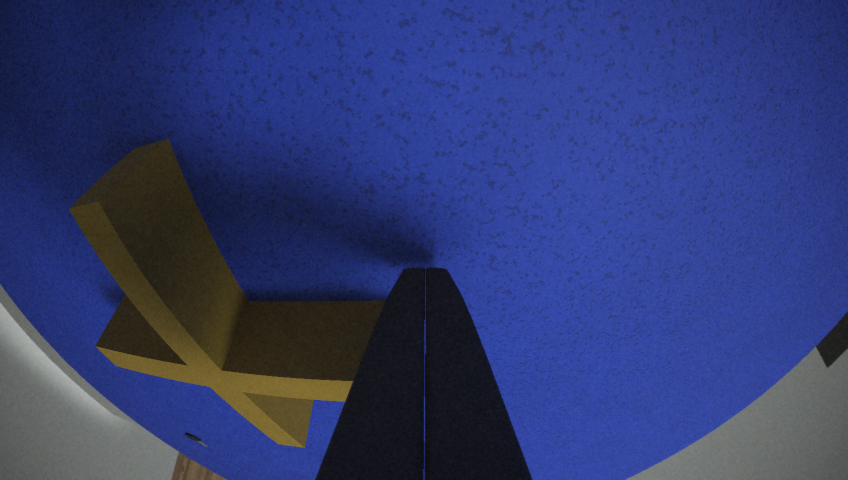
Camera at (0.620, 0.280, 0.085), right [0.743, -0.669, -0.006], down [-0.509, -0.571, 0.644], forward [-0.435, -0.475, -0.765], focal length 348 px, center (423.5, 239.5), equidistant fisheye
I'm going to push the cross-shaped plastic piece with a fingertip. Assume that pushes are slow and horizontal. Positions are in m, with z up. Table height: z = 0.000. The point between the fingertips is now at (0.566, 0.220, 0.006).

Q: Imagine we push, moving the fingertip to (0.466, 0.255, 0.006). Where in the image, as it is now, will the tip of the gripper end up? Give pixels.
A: (216, 330)

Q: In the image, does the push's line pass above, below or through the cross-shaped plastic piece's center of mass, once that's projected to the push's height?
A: Through it

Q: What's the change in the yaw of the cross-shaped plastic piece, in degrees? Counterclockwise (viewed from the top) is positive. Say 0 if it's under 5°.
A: 0

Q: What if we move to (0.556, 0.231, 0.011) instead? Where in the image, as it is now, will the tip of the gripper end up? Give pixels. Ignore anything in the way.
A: (378, 283)

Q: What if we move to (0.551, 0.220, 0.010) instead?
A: (391, 303)

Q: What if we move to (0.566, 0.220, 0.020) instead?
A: (425, 309)

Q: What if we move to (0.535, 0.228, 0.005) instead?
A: (345, 299)
